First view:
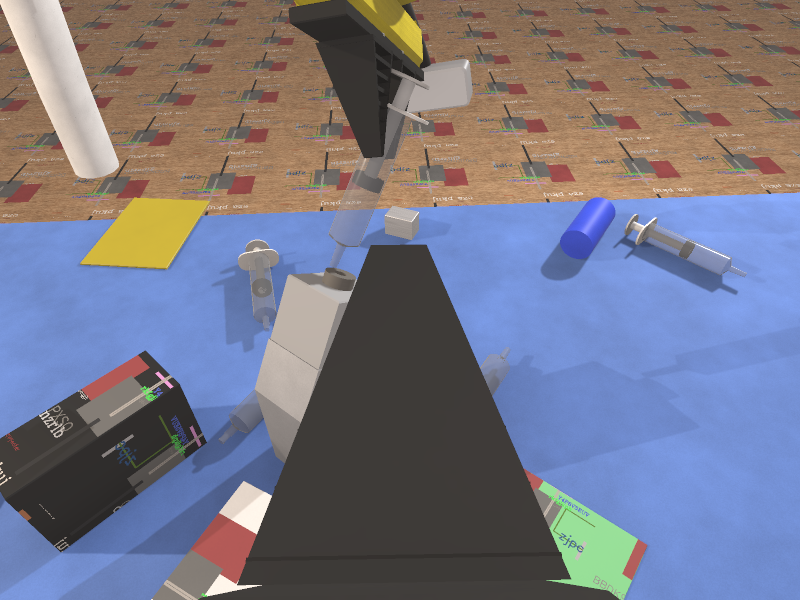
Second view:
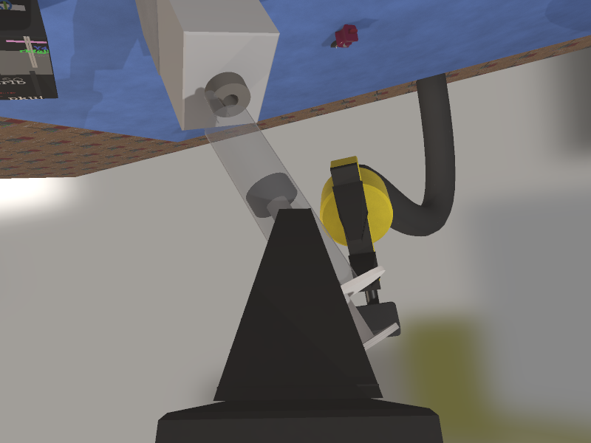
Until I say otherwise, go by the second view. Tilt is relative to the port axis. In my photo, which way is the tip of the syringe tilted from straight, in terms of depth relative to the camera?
Toward the camera
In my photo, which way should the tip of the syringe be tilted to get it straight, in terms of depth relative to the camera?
Away from the camera
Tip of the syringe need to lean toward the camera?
No
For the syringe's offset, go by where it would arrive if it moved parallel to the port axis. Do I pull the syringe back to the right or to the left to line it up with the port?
right
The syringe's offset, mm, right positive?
-6.5 mm
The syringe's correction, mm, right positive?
6.5 mm
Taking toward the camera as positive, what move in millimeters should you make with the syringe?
-7.7 mm
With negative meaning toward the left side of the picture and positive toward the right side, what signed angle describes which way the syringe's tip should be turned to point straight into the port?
+6°
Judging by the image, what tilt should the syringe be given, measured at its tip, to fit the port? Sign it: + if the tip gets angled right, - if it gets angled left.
6°
